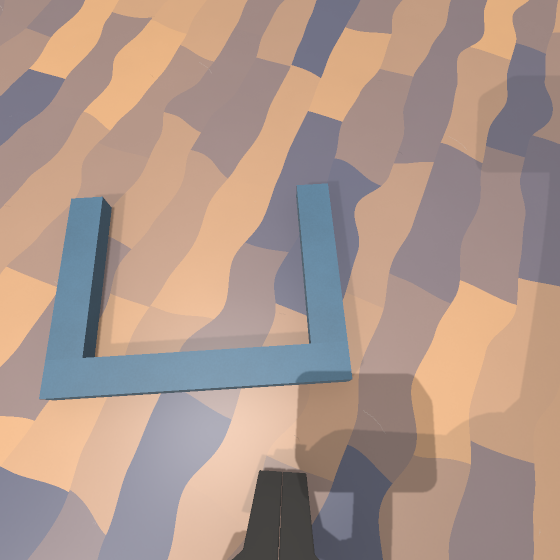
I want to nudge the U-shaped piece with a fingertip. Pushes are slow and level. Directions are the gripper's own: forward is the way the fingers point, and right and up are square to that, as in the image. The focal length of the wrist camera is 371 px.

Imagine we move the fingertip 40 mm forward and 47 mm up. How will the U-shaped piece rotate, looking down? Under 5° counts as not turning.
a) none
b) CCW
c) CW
b
